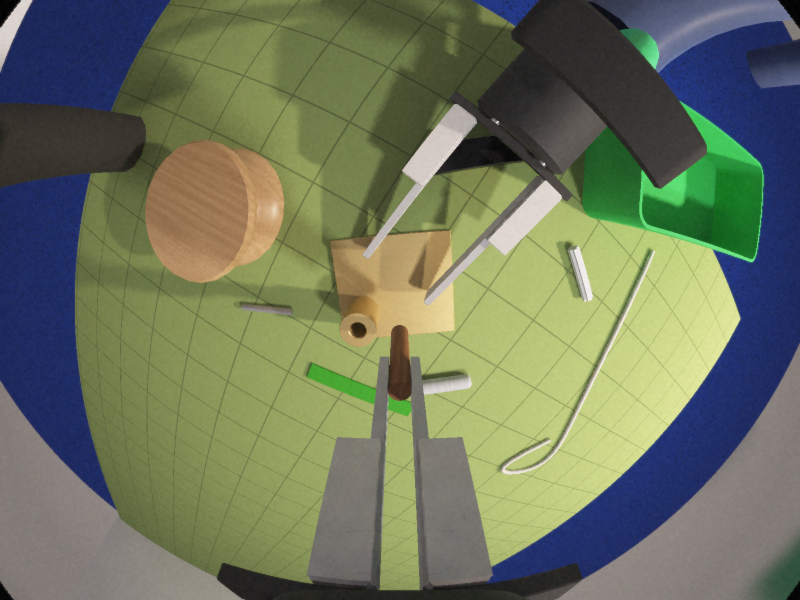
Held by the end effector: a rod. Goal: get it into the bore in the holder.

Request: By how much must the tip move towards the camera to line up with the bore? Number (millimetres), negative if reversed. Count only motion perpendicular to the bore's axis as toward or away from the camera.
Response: -5.7
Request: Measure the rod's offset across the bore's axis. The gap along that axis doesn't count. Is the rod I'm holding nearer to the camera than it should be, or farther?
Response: It's nearer than it should be.
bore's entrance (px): (357, 330)
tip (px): (399, 332)
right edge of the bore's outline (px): (366, 331)
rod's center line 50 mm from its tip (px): (399, 373)
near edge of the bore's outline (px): (358, 322)
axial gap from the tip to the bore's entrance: 5.2 mm
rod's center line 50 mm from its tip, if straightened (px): (399, 373)
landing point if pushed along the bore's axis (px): (399, 329)
